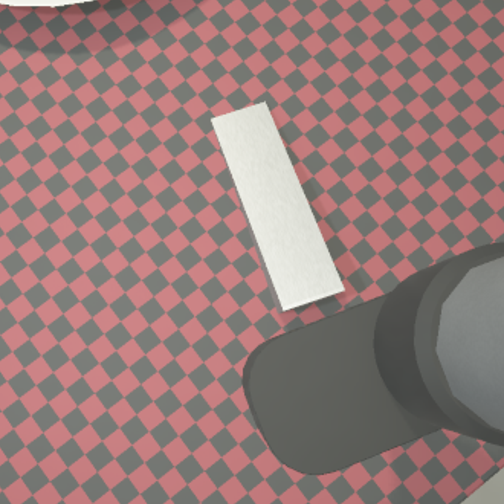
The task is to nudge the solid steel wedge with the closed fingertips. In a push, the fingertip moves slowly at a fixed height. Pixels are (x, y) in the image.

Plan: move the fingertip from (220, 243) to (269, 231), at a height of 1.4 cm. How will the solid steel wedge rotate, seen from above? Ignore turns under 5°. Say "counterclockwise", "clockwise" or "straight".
straight
